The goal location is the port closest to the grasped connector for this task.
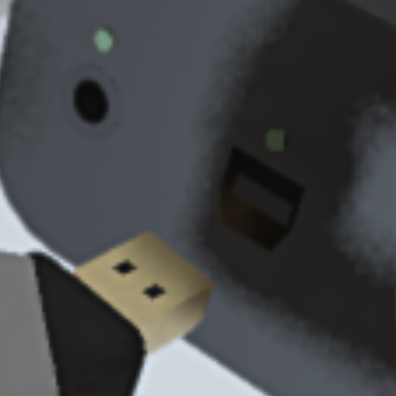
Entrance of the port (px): (257, 202)
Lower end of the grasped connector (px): (173, 286)
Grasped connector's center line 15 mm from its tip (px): (54, 352)
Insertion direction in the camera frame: [0.69, -0.37, 0.62]
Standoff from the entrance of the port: 13.4 mm
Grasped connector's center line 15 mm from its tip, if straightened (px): (63, 341)
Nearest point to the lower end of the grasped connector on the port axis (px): (167, 244)
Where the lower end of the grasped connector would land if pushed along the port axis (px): (261, 241)
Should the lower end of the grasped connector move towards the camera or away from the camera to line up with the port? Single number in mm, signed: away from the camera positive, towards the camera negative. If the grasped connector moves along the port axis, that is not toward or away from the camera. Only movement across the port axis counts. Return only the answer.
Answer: -1.5
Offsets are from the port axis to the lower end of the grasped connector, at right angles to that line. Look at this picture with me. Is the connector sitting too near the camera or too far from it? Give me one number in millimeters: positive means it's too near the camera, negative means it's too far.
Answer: -1.5 mm
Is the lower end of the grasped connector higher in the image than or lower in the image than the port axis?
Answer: Lower
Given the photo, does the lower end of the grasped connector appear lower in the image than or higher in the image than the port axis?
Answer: Lower
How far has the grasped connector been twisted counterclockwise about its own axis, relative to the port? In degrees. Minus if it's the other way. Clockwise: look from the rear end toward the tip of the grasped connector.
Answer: -5
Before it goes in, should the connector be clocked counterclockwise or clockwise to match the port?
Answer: counterclockwise
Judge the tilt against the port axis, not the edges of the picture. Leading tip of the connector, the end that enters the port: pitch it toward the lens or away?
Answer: Away
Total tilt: 7°
